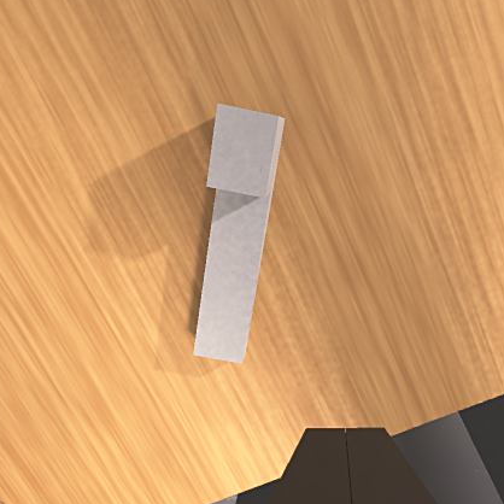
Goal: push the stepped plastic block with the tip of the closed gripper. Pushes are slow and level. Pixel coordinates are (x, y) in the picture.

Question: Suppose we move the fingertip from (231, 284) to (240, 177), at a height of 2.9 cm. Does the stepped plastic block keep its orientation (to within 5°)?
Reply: Yes
